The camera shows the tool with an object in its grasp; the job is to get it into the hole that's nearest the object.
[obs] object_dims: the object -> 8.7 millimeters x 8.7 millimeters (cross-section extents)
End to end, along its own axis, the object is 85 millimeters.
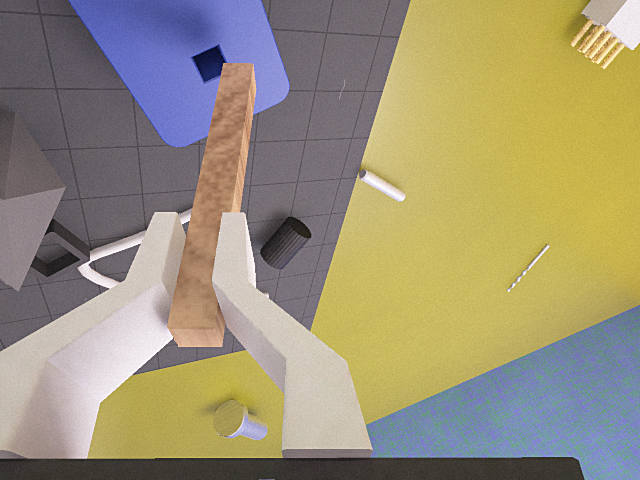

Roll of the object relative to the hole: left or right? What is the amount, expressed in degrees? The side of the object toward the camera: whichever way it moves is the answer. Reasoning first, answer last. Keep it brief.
Across its tip, its midline runs from (225, 75) to (254, 75)
Matched to the hole, that would run from (226, 78) to (254, 72)
So it's rolled about 15° right
Answer: 15° right

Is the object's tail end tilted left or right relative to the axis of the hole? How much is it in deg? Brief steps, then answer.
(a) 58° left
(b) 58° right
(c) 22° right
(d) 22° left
Tip at (240, 75)
50 mm back along its center line: (219, 200)
If it were straight, that would be at (295, 175)
The difference has a component of 79.8 px left
At about 4.28 px/mm, that's 79.8 / 4.28 = 18.6 mm
Its tail end leans asin(18.6 / 50) = 22° that way, so its tip points right
Answer: d

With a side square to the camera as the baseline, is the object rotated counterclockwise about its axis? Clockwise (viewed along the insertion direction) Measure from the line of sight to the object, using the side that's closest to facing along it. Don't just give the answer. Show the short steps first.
Across its tip, its midline runs from (225, 75) to (254, 75)
Square to the camera, that would run from (225, 72) to (254, 79)
So it's rolled about 16° counterclockwise
Answer: yes
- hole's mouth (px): (211, 64)
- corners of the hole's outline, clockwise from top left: (191, 57), (218, 45), (229, 71), (204, 82)
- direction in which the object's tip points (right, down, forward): [-0.01, -0.81, 0.59]
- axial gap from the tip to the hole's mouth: 13.5 mm
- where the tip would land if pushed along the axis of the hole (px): (229, 56)
